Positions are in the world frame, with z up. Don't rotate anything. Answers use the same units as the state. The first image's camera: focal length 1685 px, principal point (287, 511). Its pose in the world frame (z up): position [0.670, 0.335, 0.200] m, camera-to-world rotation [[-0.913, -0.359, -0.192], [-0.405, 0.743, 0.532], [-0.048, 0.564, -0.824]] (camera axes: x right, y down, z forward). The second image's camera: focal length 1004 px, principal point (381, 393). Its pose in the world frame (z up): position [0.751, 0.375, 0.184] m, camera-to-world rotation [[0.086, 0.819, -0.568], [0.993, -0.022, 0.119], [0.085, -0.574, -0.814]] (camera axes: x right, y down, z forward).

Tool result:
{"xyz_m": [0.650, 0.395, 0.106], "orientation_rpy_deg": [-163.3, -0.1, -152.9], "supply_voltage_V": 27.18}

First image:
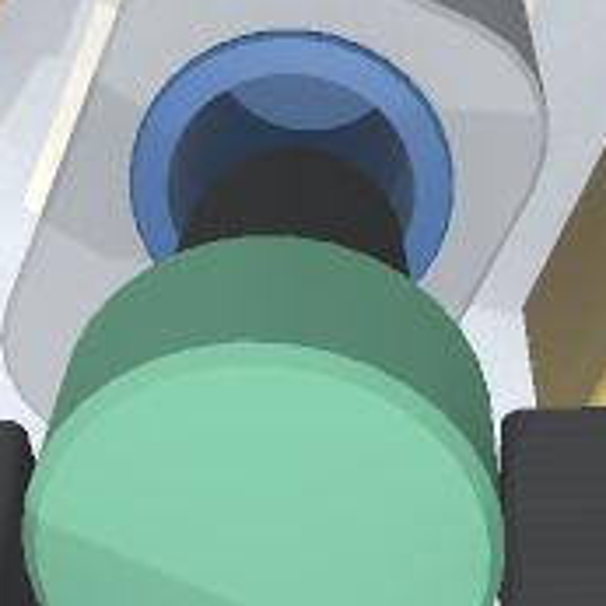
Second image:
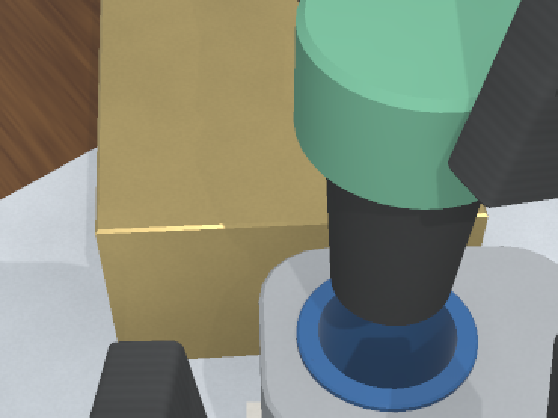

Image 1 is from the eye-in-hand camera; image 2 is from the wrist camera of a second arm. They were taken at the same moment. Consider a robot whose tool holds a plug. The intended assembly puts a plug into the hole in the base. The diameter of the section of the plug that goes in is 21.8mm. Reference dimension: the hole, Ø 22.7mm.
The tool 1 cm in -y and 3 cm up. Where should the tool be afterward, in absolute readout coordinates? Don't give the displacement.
[0.650, 0.385, 0.136]

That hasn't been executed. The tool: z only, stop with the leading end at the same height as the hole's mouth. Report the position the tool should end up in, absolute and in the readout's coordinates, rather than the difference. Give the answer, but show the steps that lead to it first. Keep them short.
Now at [0.650, 0.395, 0.106]
Move by [0.000, 0.000, -0.012]
x: 0.650 + 0.000 = 0.650
y: 0.395 + 0.000 = 0.395
z: 0.106 - 0.012 = 0.094
Answer: [0.650, 0.395, 0.094]
